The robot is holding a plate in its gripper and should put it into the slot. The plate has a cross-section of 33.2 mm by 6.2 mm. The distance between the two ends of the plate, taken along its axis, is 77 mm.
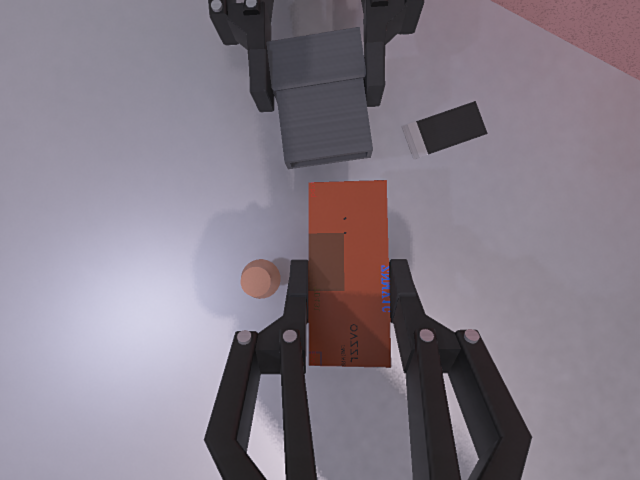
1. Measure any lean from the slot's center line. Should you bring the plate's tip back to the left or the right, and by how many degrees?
The left, 7°

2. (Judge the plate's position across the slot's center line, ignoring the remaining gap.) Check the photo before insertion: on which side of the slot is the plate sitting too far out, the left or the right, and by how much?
The right, 6.6 mm

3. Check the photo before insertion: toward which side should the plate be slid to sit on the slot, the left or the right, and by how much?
The left, 6.6 mm

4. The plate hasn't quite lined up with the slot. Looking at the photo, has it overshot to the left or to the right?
It has overshot to the right.
